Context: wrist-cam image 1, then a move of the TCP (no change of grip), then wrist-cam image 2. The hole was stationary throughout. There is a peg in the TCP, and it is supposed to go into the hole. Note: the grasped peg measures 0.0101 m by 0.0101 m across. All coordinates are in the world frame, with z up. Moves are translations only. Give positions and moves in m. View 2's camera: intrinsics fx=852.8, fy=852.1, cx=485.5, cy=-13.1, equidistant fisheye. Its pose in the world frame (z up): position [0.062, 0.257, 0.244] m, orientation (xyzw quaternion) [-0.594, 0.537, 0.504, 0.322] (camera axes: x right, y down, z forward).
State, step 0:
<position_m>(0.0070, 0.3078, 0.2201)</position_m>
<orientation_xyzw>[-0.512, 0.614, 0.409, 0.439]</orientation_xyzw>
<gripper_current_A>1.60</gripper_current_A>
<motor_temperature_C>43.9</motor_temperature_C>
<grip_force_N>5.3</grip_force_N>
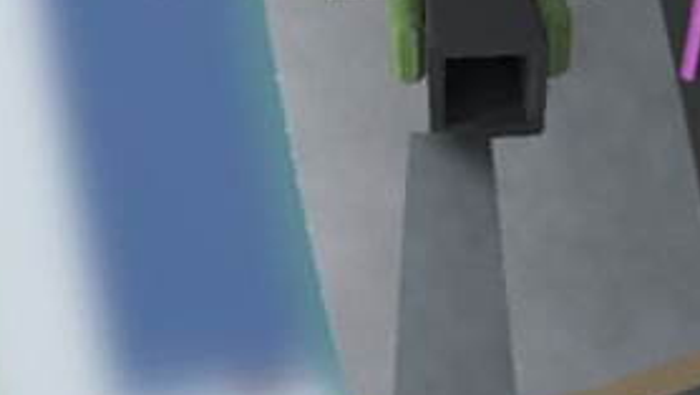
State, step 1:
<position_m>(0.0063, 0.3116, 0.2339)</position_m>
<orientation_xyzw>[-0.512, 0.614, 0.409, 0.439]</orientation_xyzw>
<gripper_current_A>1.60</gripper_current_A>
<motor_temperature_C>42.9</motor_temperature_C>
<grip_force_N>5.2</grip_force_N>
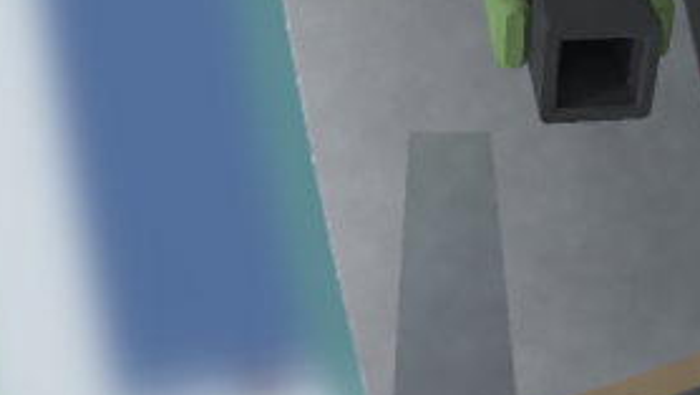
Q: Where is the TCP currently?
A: (0.0063, 0.3116, 0.2339)
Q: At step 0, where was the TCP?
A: (0.0070, 0.3078, 0.2201)
